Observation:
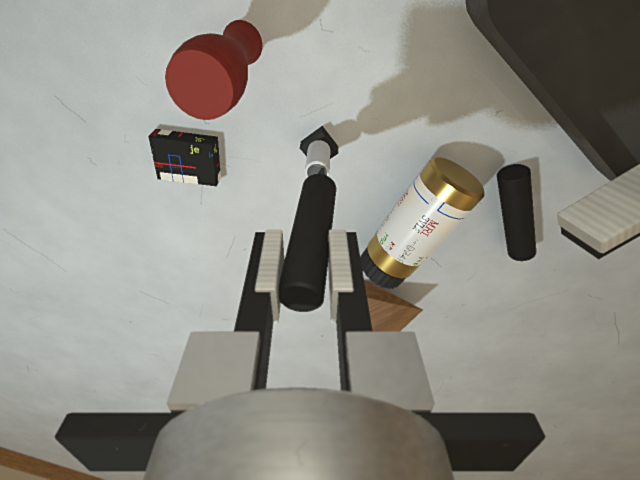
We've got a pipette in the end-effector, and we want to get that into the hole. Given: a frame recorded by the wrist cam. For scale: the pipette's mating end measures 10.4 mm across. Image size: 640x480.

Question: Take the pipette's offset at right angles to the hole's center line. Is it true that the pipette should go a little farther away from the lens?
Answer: Yes
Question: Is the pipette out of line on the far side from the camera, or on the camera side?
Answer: On the camera side, 3.1 mm.
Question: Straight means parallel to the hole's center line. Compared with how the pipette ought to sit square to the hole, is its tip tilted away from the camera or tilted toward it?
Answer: Toward it
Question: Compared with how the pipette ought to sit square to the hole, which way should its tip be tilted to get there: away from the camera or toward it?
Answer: Away from the camera
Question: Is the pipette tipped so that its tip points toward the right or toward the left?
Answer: Its tip points toward the right.
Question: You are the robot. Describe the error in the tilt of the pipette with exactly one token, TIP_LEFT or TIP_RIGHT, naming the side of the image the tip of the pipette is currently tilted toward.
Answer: TIP_RIGHT
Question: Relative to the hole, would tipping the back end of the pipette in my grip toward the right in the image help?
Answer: Yes
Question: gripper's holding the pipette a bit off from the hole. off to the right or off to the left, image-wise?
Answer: to the right
